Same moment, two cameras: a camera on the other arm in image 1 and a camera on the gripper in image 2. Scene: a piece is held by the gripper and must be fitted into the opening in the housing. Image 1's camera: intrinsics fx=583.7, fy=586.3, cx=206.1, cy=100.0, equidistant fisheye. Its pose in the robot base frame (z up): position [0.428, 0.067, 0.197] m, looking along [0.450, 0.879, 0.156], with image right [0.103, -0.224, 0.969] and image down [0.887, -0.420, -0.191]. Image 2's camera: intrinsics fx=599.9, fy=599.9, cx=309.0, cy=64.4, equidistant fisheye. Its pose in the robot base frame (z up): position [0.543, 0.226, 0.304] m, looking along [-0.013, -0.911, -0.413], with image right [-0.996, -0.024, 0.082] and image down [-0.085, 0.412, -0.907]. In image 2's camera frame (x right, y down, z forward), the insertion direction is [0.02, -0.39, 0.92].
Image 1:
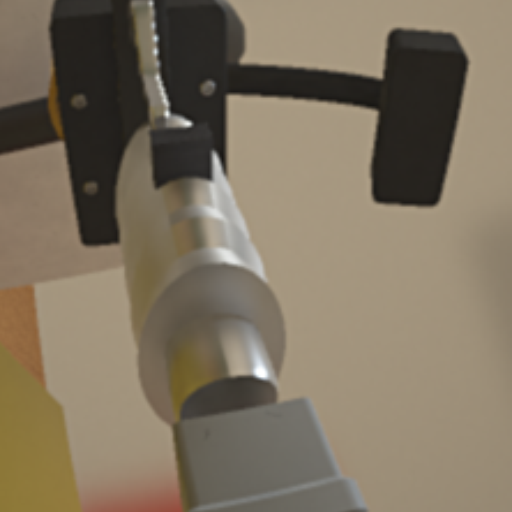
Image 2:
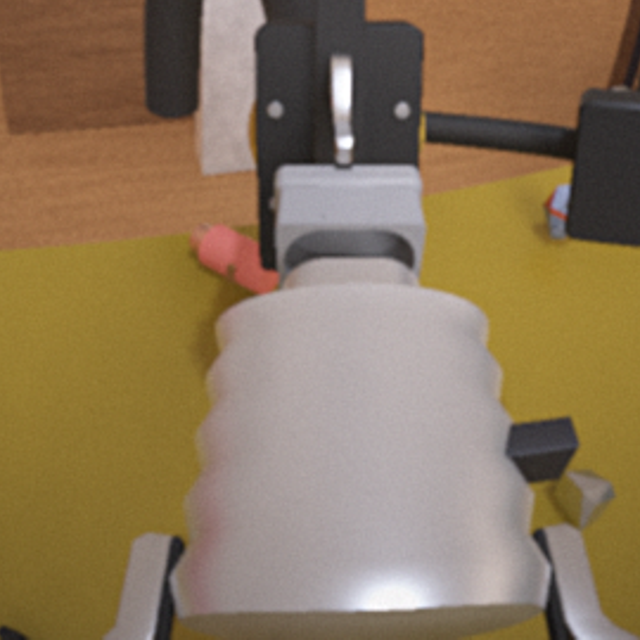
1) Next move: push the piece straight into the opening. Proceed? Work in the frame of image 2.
Yes. It's lined up and straight, so guide it straight in.
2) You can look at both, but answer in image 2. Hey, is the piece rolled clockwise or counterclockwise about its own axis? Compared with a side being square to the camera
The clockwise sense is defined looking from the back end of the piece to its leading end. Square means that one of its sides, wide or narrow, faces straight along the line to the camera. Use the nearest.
clockwise
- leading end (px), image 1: [229, 421]
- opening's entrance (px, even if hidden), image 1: [240, 460]
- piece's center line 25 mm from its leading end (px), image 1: [203, 329]
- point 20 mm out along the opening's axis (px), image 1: [217, 378]
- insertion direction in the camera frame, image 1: [0.20, 0.43, -0.88]
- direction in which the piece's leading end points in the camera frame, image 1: [0.20, 0.43, -0.88]
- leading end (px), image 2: [351, 288]
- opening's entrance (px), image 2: [349, 262]
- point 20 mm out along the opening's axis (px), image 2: [352, 322]
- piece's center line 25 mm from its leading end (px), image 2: [354, 373]
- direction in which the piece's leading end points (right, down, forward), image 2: [0.02, -0.39, 0.92]
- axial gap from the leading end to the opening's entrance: 9.1 mm
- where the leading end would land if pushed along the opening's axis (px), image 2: [349, 262]
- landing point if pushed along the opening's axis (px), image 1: [240, 460]
